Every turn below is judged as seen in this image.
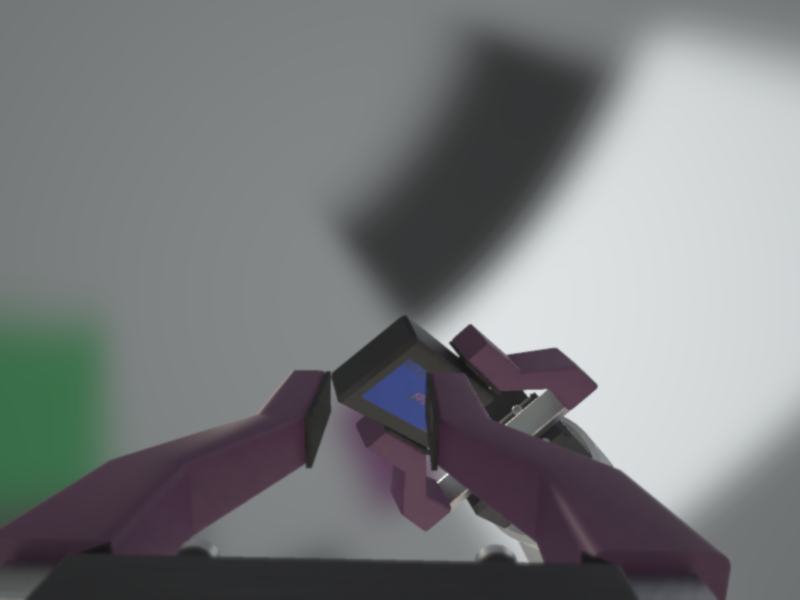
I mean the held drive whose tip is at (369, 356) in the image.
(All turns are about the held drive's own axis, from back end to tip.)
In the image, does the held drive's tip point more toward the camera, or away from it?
toward

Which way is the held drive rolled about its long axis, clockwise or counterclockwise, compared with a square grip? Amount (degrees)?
clockwise, 7.3°

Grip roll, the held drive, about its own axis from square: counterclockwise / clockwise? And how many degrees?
clockwise, 7.3°
